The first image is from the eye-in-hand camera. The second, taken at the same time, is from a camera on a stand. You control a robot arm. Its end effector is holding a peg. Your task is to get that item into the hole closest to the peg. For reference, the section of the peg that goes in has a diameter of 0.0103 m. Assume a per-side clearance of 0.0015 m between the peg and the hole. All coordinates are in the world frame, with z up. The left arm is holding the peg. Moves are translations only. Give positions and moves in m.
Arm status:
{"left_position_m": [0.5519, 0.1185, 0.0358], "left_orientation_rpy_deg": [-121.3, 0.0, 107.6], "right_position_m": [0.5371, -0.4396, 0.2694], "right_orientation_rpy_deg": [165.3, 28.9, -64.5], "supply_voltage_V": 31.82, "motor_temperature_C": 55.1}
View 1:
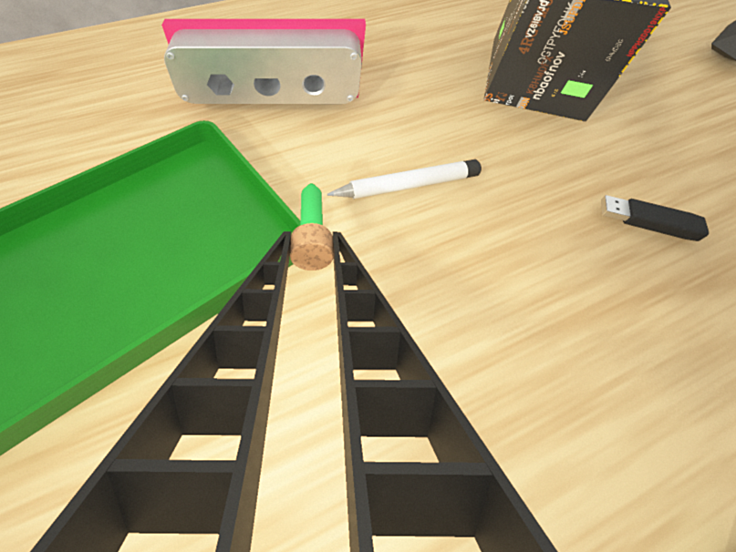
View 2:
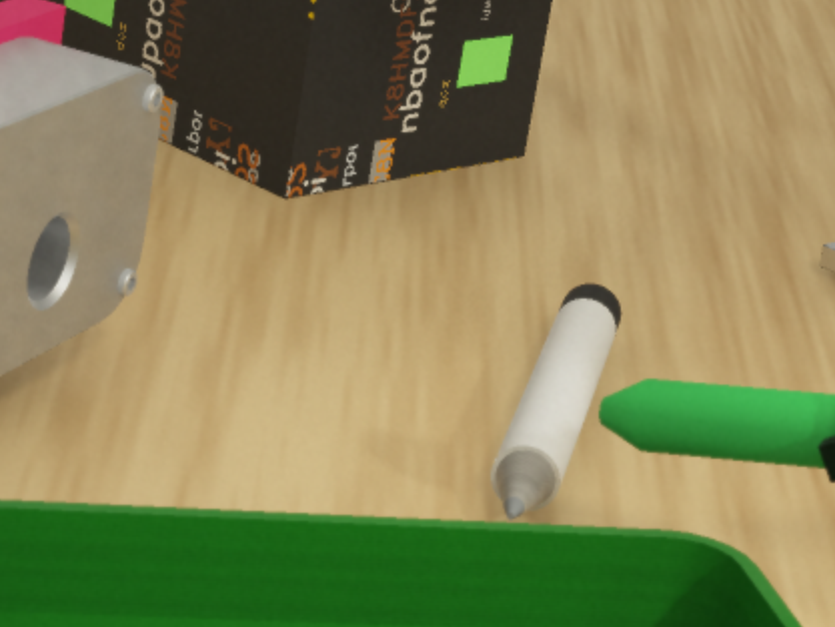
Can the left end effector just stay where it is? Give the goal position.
[0.5519, 0.1185, 0.0358]

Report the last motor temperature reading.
55.1 C
